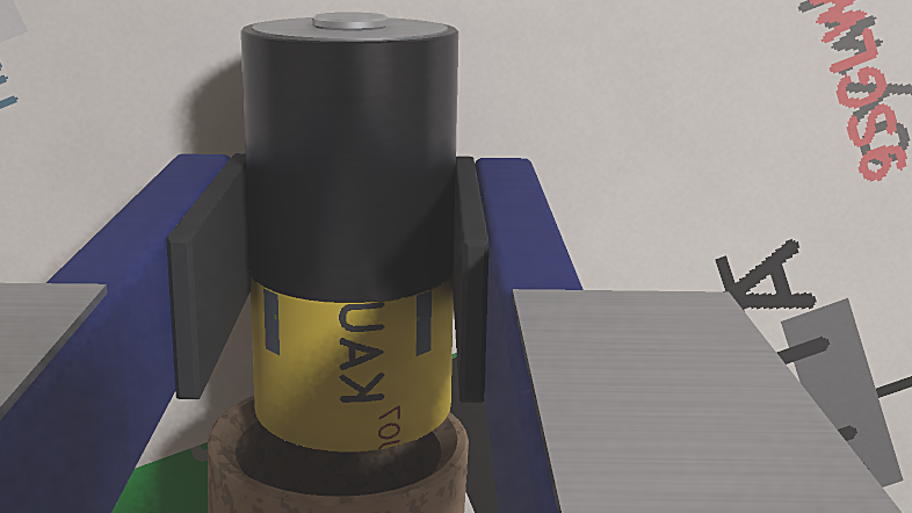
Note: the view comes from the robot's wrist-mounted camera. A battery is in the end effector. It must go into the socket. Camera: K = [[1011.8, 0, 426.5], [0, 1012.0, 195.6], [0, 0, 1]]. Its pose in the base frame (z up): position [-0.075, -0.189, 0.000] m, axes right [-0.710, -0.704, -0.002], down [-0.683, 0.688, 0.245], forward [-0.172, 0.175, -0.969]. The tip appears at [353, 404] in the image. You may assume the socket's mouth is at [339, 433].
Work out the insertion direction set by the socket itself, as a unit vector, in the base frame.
[-0.67, 0.74, 0.00]

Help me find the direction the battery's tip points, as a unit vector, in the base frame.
[-0.69, 0.72, -0.03]

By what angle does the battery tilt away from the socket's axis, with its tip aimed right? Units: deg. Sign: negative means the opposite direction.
2.0

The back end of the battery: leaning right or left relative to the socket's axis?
Left

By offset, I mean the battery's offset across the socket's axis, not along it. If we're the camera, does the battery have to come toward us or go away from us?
toward us

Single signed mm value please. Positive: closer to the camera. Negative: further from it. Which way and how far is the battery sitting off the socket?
-4

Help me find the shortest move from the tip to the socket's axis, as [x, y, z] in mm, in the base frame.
[1.1, 1.0, 4.4]

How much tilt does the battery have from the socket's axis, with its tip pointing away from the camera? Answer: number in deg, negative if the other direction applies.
1.4

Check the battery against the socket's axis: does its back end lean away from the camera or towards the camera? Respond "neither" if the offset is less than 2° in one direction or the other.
neither

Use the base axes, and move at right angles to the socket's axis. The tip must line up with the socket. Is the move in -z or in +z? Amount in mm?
+z, 4 mm
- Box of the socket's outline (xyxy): [235, 389, 441, 487]
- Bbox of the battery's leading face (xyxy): [255, 362, 450, 454]
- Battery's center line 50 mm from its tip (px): [350, 26]
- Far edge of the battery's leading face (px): [354, 362]
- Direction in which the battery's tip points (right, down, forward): [-0.01, 0.96, 0.27]
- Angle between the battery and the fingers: 90.0°
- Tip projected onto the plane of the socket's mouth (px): [353, 418]
